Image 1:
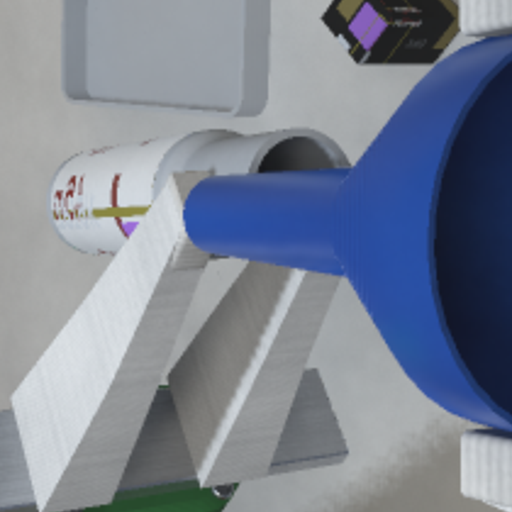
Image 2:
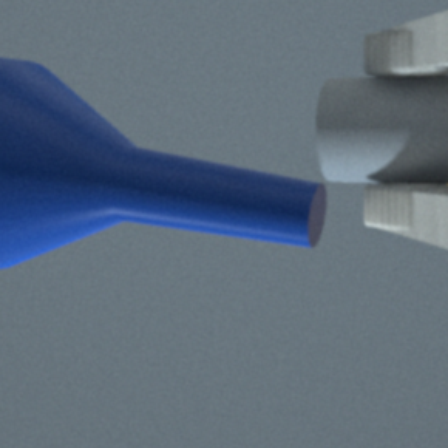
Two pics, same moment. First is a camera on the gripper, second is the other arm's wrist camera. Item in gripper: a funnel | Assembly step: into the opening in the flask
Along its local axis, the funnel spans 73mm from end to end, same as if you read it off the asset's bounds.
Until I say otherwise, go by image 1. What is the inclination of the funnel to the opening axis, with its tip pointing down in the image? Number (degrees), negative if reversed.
-3
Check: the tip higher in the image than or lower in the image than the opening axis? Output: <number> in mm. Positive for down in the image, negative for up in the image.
3.3
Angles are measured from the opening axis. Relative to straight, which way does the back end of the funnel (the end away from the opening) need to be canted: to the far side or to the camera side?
Camera side
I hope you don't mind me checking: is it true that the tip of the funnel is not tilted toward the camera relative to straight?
No
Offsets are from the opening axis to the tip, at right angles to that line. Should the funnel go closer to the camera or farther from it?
Farther
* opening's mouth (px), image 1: (301, 188)
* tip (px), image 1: (217, 214)
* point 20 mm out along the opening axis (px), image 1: (366, 183)
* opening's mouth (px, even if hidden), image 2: (331, 129)
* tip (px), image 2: (317, 215)
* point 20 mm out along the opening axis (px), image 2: (230, 129)
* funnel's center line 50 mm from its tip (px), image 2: (75, 174)
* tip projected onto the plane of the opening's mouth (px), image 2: (326, 215)
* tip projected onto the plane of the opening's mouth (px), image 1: (212, 215)
